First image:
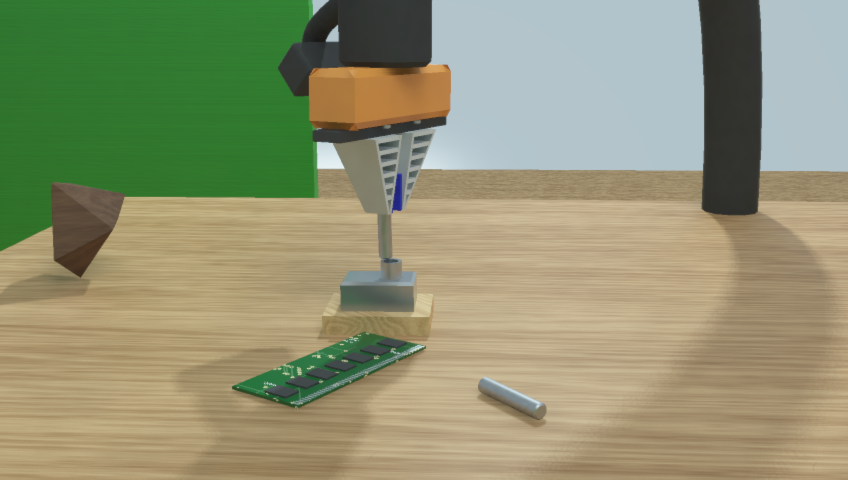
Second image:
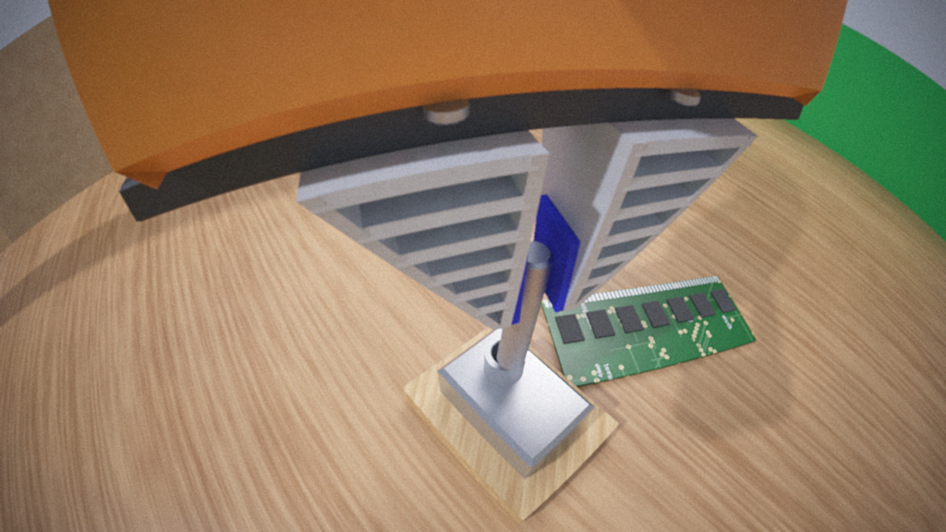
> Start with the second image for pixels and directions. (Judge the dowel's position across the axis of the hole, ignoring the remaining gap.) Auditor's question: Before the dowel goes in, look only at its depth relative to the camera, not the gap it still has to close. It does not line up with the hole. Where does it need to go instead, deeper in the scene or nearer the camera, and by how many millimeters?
Deeper in the scene, 3 mm

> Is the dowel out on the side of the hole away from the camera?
No

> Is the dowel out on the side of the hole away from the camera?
No

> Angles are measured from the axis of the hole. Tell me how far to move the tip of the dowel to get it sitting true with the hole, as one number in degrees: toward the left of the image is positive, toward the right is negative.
-2°

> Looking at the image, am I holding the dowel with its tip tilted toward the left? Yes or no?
Yes

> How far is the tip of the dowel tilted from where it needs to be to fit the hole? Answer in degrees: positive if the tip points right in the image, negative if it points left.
-2°

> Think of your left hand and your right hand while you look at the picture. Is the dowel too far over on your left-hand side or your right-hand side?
It's too far over on the right-hand side.

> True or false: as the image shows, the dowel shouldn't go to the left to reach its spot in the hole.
False
